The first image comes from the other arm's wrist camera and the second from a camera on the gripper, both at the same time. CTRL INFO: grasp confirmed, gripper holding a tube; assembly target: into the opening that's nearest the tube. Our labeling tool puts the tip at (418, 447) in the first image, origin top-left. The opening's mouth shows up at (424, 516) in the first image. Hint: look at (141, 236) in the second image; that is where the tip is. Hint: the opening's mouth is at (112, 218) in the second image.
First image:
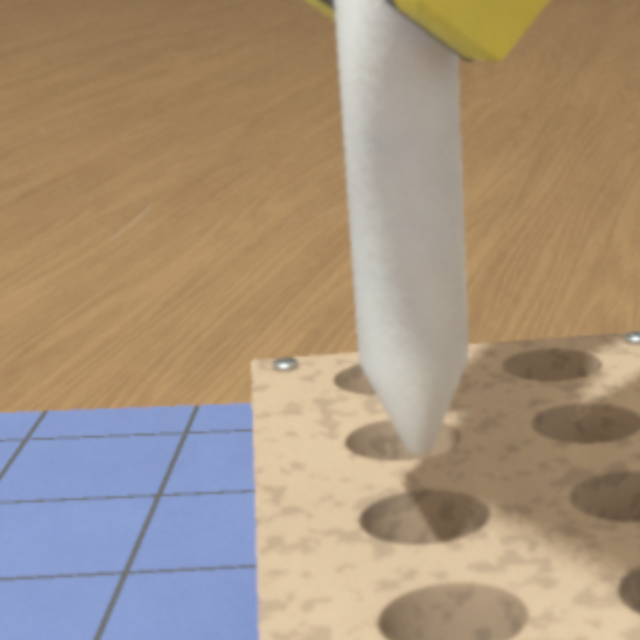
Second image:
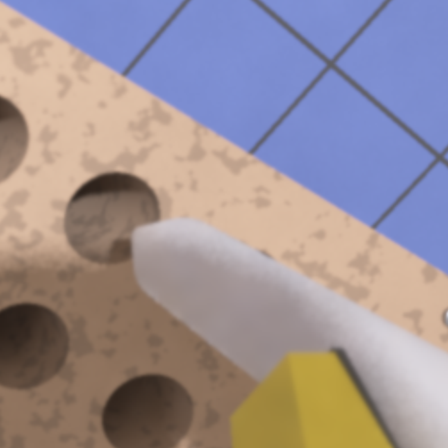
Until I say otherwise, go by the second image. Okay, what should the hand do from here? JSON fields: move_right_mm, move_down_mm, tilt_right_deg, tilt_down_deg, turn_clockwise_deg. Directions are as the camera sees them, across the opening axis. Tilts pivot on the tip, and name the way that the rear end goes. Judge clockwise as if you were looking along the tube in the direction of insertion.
{"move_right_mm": -0.9, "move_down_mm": -0.3, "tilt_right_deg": 0, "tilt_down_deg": 0, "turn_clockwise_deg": 0}

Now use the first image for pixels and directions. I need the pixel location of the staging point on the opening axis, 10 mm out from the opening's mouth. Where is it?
(421, 444)

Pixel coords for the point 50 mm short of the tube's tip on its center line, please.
(397, 45)

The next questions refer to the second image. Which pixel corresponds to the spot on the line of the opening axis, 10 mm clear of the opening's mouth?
(138, 236)

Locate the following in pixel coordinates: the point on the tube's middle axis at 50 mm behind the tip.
(359, 379)

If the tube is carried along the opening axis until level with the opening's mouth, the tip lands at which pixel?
(116, 220)

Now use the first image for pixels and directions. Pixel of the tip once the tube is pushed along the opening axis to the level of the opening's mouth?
(422, 513)

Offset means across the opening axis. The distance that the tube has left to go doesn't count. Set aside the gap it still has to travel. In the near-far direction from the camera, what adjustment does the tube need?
Move it nearer the camera.
